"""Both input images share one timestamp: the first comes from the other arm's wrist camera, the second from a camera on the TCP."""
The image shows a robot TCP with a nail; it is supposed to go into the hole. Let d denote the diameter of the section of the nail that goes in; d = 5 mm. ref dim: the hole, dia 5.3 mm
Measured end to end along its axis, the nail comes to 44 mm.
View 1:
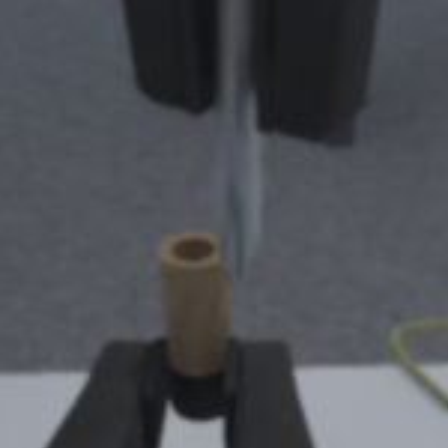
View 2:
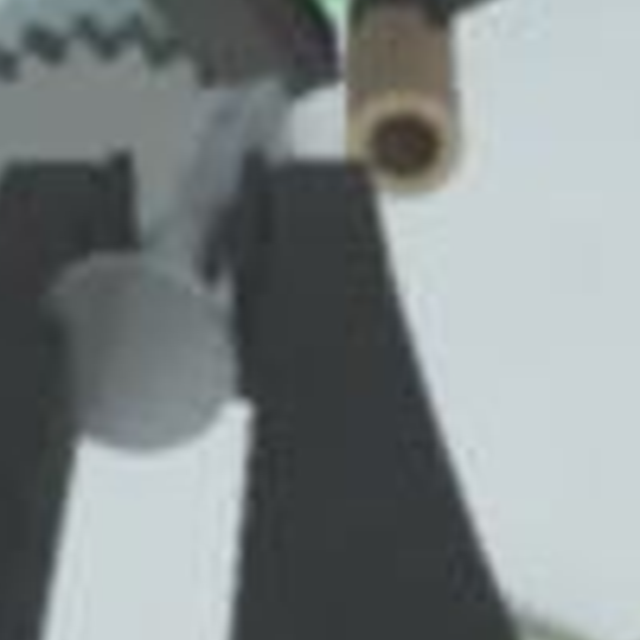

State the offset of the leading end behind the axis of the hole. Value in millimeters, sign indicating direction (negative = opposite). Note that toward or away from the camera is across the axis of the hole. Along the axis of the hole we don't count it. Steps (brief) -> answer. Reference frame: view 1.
View 1: leading end at (233, 287), hole at (193, 249)
View 2: leading end at (273, 82), hole at (403, 146)
Let g be the gap along the axis, d the offset away from view 1's camera, and s the offset to the right in view 1
s ≈ 4.6 mm
In view 1 it looks -4.6 mm out along the axis: 0.86 g + 0.52 d - 0.01 s = -4.6
In view 2 it looks -8.8 mm across the axis (right is positive): 0.54 d - 0.84 s = -8.8
Solving: g = 0.2 mm, d = -9.1 mm
Answer: -9.1

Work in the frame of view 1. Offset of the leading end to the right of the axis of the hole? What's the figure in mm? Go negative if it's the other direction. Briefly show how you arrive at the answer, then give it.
Leading end at (233, 287), hole at (193, 249)
Gap along the axis ≈ 0.4 mm
Pushed straight in, it lands at (234, 290)
Its miss has a component of 38.9 px to the right
Scale that way ≈ 8.53 px/mm
Offset = 38.9 / 8.53 = 4.6 mm
Answer: 4.6

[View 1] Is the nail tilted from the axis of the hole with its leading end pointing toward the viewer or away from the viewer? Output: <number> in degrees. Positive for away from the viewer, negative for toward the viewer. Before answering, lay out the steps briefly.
If it were straight, the nail would be seen about 57° from end-on
It's seen about 48° from end-on
Its tail end leans 57 - 48 = 9° toward the viewer, so its leading end points away from the viewer
Answer: 9

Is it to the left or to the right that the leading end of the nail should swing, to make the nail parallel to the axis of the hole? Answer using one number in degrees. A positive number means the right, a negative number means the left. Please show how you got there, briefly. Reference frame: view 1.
Leading end at (233, 287)
30 mm back along its center line: (242, 51)
If it were straight, that would be at (224, 30)
The difference has a component of 16.5 px to the right
At about 10.4 px/mm, that's 16.5 / 10.4 = 1.6 mm
Its tail end leans asin(1.6 / 30) = 3° that way, so its leading end points to the left
Answer: 3

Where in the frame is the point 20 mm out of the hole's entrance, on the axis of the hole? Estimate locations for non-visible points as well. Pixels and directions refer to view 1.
(183, 93)

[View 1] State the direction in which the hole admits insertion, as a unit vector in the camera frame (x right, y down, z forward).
[-0.01, 0.81, 0.59]

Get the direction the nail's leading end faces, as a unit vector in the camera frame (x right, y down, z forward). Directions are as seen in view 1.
[-0.08, 0.71, 0.70]

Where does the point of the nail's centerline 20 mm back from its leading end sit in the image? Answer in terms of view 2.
(219, 187)

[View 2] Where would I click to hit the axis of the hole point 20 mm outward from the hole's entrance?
(408, 286)

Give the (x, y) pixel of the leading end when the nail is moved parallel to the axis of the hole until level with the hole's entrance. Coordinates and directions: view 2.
(274, 79)

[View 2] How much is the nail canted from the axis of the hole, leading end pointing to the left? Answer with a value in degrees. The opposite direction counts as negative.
-8

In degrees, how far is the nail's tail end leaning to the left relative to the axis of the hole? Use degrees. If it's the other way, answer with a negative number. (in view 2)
8
